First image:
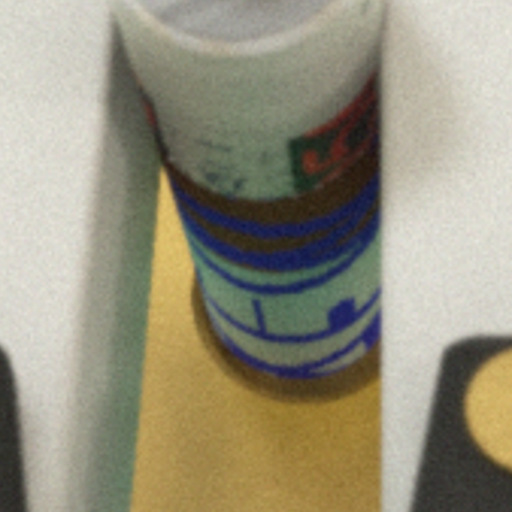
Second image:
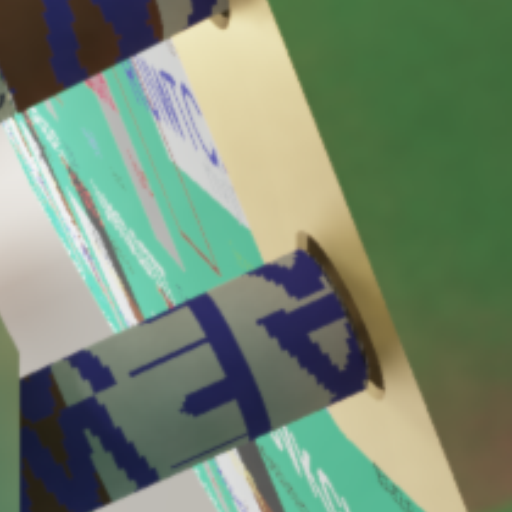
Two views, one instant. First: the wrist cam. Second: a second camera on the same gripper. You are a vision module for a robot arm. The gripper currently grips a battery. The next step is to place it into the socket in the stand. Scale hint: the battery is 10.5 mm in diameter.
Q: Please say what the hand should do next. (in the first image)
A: It's lined up and straight, so guide it straight in.
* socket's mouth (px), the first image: (304, 292)
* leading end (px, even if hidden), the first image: (300, 287)
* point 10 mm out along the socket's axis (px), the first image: (293, 233)
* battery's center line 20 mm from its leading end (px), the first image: (277, 157)
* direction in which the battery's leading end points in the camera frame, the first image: [0.09, 0.45, 0.89]
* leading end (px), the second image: (335, 317)
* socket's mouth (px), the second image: (338, 315)
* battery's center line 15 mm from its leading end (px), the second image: (130, 410)
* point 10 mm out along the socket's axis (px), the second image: (200, 379)
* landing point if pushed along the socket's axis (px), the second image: (337, 316)
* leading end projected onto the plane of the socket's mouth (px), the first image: (300, 288)
